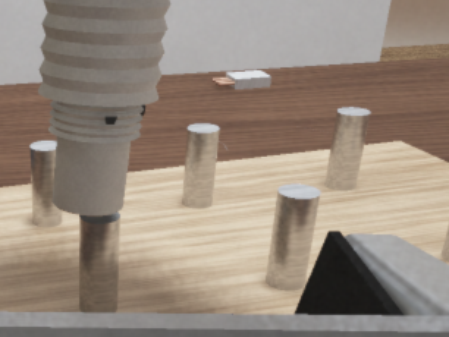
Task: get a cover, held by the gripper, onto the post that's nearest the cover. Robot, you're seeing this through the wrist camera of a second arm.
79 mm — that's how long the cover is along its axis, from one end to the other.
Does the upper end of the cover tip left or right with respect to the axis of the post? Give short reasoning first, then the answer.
Lower end at [87, 203]
30 mm back along its center line: [98, 89]
If it were straight, that would be at [88, 91]
The difference has a component of 9.8 px right
At about 4.1 px/mm, that's 9.8 / 4.1 = 2.4 mm
Its upper end leans asin(2.4 / 30) = 5° that way, so its lower end points left
Answer: right
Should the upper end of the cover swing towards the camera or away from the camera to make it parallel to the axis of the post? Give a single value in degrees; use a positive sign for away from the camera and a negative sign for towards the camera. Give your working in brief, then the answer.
Lower end at [87, 203]
30 mm back along its center line: [98, 89]
If it were straight, that would be at [88, 91]
The difference has a component of 1.9 px away from the camera
At about 1.03 px/mm, that's 1.9 / 1.03 = 1.8 mm
Its upper end leans asin(1.8 / 30) = 3° that way, so its lower end points towards the camera
Answer: -3
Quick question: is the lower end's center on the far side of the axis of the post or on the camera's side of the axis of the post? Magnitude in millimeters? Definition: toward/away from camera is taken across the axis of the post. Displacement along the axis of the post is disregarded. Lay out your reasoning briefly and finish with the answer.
Lower end at [87, 203], post at [99, 215]
Gap along the axis ≈ 3.2 mm
Pushed straight on, it lands at [87, 215]
Its miss has a component of 0.5 px away from the camera
Scale that way ≈ 1.52 px/mm
Offset = 0.5 / 1.52 = 0.3 mm
Answer: far side, 0.3 mm
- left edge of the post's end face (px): [79, 215]
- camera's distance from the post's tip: 19.4 cm
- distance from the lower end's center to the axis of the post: 3.3 mm
